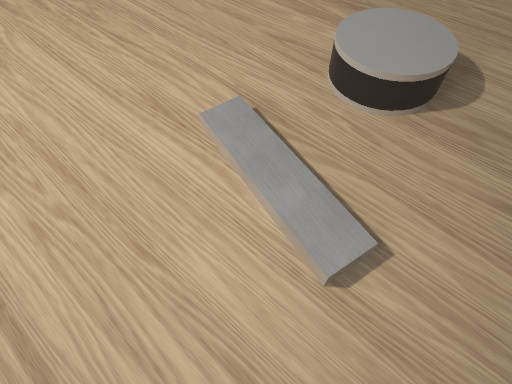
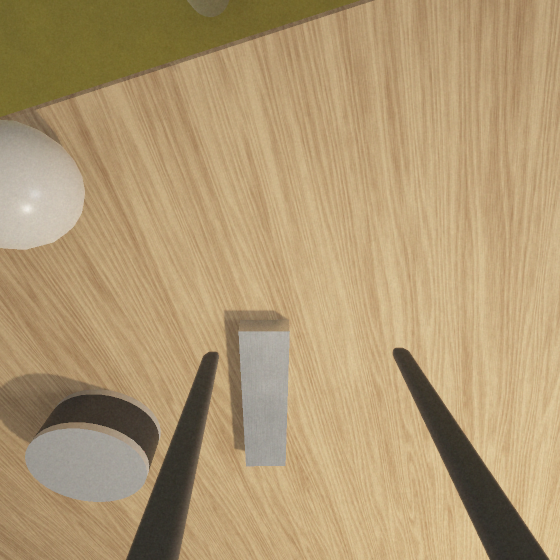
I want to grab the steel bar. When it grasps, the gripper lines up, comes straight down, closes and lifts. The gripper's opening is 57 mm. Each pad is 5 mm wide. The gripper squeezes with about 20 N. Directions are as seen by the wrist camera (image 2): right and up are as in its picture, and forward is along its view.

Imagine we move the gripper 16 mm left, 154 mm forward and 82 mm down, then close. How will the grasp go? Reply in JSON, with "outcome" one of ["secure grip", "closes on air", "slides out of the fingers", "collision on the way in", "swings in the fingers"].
{"outcome": "secure grip"}
